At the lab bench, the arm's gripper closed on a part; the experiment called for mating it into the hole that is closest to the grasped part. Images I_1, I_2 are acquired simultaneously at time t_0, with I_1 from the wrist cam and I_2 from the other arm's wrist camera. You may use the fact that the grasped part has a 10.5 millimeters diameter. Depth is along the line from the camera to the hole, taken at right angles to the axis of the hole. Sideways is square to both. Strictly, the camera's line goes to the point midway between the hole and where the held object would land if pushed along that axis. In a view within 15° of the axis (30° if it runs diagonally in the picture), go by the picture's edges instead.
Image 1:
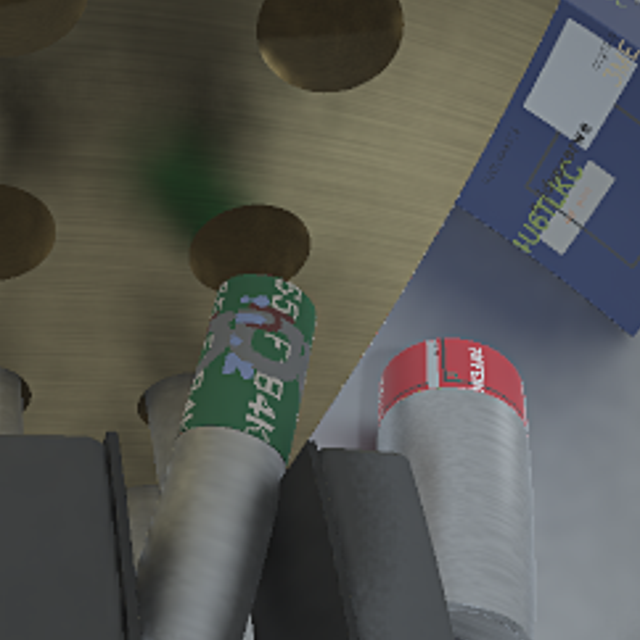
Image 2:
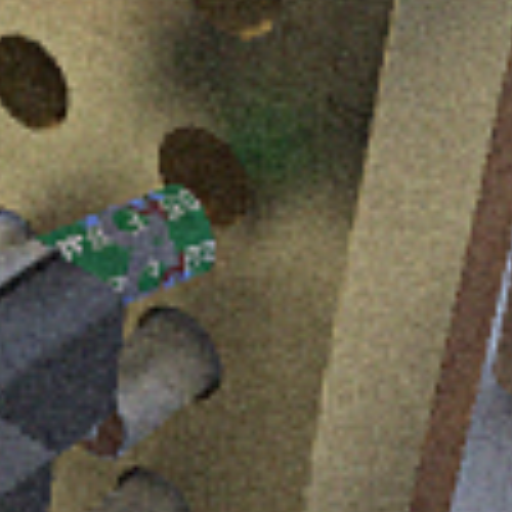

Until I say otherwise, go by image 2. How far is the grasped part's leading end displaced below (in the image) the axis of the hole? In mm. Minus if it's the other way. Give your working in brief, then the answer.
Tip at (193, 225), hole at (203, 177)
Gap along the axis ≈ 3.9 mm
Pushed straight in, it lands at (213, 211)
Its miss has a component of 34.1 px toward the bottom of the picture
Scale that way ≈ 8.89 px/mm
Offset = 34.1 / 8.89 = 3.8 mm
Answer: +3.8
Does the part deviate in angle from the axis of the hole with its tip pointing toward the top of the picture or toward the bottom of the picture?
Down
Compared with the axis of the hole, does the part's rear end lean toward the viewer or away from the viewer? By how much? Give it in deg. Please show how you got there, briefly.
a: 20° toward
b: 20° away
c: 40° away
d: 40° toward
If it were straight, the part would be seen about 47° from end-on
It's seen about 67° from end-on
Its rear end leans 67 - 47 = 20° away from the viewer, so its tip points toward the viewer
Answer: b
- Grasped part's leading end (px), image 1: (266, 306)
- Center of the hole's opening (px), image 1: (250, 252)
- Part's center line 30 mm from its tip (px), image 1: (199, 571)
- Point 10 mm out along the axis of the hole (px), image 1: (274, 325)
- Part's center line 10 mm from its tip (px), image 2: (116, 256)
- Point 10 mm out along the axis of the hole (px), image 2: (149, 214)
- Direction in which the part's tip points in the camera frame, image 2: [0.91, -0.31, 0.29]
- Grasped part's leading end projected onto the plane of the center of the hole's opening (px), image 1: (258, 279)
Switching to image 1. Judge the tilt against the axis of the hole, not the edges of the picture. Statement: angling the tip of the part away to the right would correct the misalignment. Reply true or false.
false
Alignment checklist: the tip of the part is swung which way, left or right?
right
